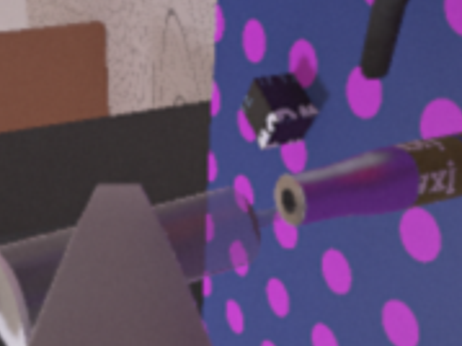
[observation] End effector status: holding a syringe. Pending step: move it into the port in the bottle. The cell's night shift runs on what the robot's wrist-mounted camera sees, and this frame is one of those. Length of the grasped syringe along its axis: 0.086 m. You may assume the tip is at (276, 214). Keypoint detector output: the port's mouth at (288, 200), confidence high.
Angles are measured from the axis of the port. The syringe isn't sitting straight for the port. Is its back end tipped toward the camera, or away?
Toward

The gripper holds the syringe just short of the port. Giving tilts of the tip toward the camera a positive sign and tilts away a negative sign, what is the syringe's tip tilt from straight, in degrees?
-4°

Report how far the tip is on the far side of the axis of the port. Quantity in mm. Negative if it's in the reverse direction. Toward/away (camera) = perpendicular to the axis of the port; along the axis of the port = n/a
4

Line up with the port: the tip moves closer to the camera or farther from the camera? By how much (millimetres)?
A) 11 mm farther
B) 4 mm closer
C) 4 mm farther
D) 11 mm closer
B

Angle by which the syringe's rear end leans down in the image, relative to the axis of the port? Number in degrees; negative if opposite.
3

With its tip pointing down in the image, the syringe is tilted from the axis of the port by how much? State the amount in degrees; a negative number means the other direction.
-3

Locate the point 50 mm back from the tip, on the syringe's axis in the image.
(88, 268)

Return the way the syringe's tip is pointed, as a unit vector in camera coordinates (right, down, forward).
[0.90, -0.24, 0.37]

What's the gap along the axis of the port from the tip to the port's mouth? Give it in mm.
2 mm

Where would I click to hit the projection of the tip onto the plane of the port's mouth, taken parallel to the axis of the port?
(283, 213)
